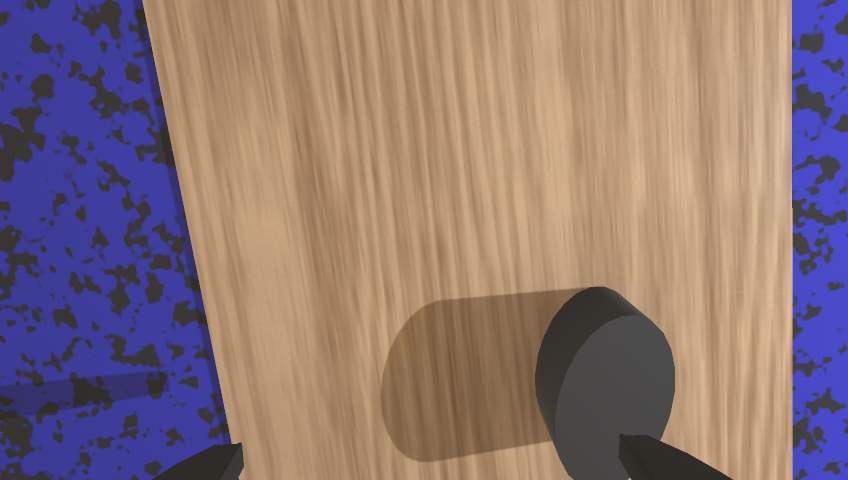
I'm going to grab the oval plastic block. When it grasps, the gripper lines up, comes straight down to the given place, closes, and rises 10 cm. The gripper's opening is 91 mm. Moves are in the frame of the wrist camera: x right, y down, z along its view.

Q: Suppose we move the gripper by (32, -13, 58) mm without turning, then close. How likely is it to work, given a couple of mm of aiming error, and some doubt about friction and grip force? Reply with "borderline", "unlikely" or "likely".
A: borderline
